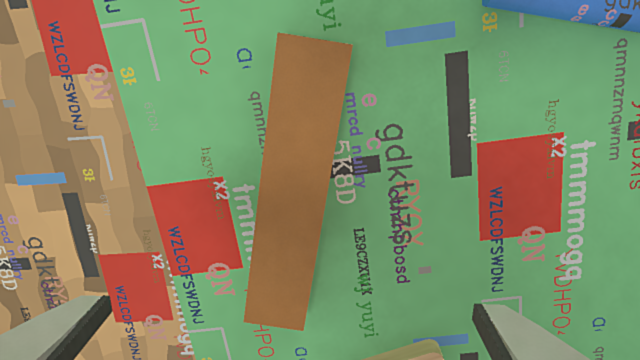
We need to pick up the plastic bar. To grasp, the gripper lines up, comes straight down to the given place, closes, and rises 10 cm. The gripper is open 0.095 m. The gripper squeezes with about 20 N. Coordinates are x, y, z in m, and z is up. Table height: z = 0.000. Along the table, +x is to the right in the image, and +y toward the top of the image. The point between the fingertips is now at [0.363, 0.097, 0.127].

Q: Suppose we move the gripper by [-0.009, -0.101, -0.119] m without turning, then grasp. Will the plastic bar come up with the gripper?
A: No.

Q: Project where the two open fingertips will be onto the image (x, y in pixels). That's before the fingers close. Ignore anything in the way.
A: [219, 330] and [376, 333]

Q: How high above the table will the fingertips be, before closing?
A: 0.008 m
